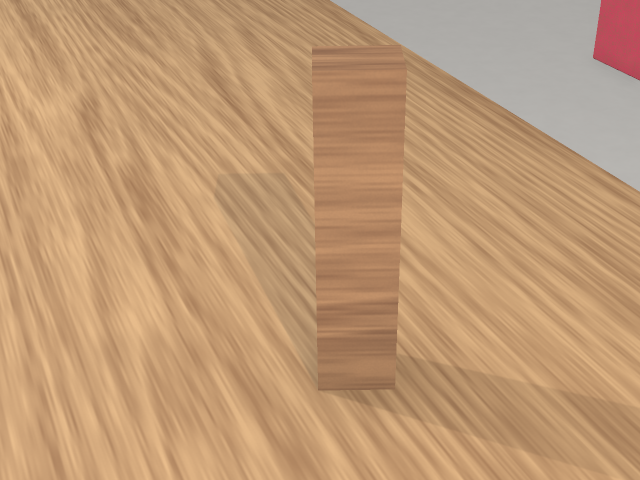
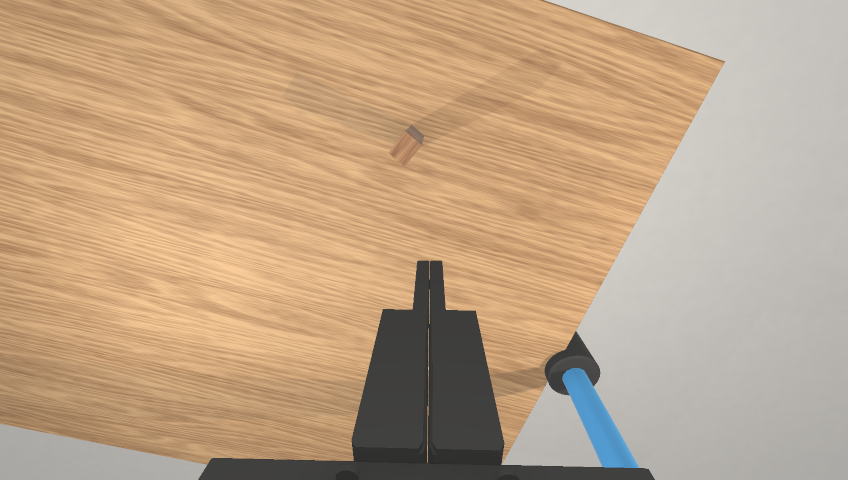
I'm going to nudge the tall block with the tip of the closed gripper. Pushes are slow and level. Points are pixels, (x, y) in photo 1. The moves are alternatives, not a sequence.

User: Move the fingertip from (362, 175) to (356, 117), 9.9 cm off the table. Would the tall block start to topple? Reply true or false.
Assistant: true

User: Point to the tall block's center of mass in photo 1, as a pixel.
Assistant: (356, 230)

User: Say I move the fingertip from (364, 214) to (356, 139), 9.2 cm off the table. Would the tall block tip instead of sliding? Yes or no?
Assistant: Yes
